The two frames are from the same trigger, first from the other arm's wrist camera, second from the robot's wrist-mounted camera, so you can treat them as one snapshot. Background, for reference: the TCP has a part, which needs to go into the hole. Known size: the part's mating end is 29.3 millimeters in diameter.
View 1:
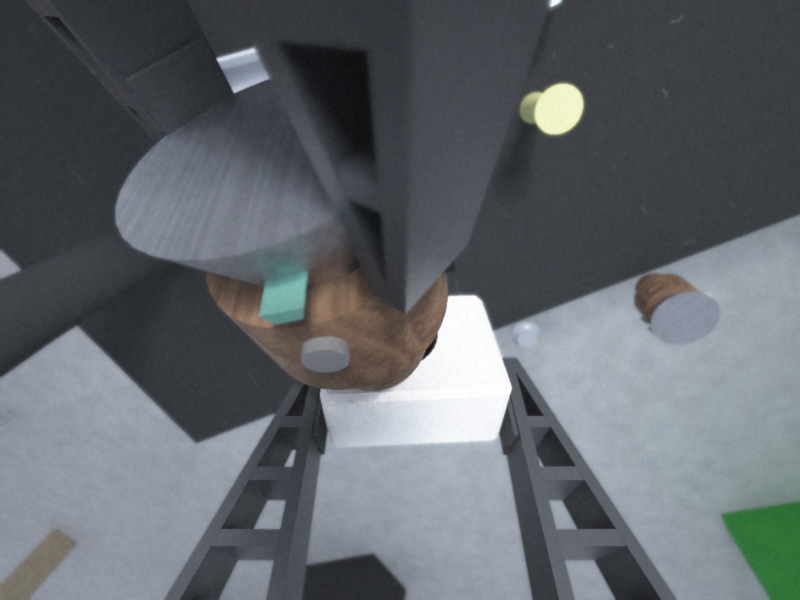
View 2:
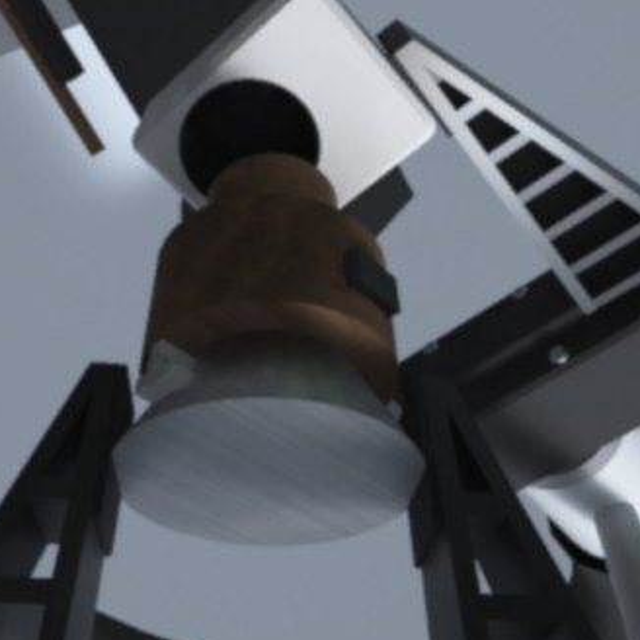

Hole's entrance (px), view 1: [389, 332]
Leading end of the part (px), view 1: [378, 346]
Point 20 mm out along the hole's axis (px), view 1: [387, 284]
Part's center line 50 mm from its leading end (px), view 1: [312, 221]
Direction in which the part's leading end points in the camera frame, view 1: [0.21, 0.59, 0.78]
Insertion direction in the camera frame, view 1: [0.01, 0.78, 0.63]
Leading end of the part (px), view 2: [272, 201]
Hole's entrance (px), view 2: [249, 148]
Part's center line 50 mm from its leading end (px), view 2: [268, 391]
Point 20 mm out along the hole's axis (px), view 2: [246, 183]
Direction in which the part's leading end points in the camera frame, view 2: [0.02, -0.72, 0.70]
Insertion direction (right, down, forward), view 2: [0.01, -0.46, 0.89]
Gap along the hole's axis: 5.2 mm
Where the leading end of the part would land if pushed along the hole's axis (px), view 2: [272, 192]
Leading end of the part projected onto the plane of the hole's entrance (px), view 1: [379, 358]

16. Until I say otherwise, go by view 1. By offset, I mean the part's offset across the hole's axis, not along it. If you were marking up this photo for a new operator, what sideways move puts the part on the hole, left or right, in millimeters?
Right, 3.5 mm

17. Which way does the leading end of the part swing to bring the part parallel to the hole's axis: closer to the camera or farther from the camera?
Closer

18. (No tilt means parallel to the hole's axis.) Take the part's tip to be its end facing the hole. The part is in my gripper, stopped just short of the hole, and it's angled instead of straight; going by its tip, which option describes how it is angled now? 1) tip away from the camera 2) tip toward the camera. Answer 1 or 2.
1

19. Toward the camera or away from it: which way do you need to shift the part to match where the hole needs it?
Away

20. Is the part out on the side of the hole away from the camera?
No
